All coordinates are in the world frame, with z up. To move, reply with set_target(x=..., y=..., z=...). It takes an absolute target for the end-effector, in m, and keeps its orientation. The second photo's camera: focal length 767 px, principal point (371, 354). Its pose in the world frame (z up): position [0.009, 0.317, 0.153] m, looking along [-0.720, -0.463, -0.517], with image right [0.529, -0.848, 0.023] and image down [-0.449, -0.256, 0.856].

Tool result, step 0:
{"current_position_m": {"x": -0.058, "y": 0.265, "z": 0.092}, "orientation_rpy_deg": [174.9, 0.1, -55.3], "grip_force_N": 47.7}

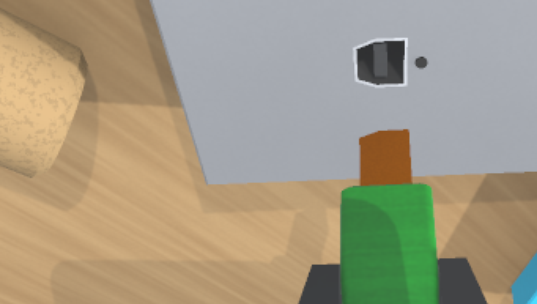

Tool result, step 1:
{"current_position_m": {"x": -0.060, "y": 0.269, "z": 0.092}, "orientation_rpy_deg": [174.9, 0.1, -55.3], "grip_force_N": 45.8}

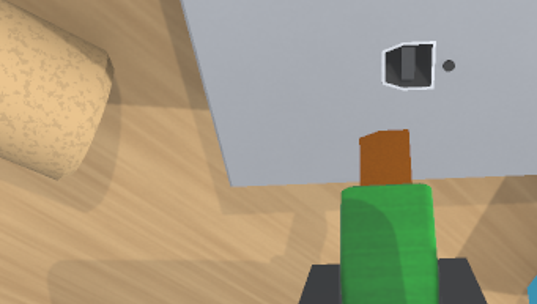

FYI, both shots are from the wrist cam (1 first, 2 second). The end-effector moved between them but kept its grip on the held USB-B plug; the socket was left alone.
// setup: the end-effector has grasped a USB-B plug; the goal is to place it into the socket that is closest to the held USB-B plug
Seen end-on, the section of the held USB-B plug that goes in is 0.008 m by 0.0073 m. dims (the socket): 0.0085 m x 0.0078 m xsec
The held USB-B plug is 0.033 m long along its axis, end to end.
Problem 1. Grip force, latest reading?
45.8 N
